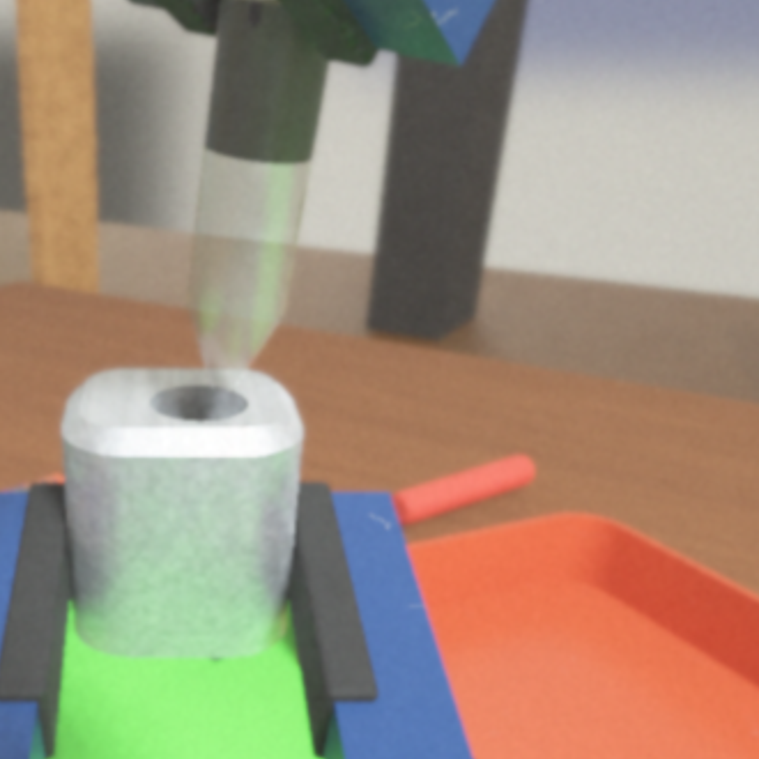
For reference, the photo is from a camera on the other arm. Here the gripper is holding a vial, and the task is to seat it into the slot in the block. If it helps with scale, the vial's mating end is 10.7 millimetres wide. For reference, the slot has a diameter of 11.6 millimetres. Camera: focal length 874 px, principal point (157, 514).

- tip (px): (223, 386)
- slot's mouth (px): (198, 402)
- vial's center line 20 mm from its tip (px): (249, 207)
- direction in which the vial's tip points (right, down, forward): [-0.09, 0.83, 0.55]
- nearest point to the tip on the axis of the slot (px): (199, 381)
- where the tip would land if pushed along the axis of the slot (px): (222, 407)
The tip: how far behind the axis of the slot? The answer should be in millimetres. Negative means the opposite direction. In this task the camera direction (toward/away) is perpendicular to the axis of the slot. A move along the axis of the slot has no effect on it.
-1.4
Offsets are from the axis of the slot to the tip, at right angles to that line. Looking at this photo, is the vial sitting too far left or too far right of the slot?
It's sitting too far right.
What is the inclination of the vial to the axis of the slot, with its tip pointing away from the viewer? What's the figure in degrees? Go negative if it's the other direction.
5
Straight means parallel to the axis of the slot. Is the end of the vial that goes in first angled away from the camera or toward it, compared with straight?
away
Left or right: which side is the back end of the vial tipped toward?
Right
